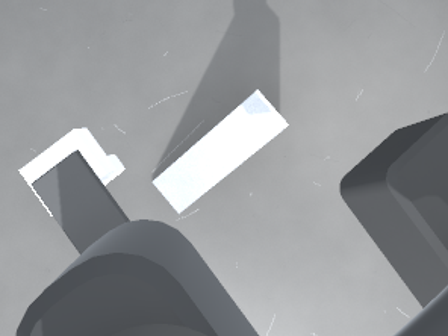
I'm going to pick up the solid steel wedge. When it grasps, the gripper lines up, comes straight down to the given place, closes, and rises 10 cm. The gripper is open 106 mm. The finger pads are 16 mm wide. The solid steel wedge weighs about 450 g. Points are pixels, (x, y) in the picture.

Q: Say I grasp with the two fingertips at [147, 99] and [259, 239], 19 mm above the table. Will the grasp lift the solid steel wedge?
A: Yes.
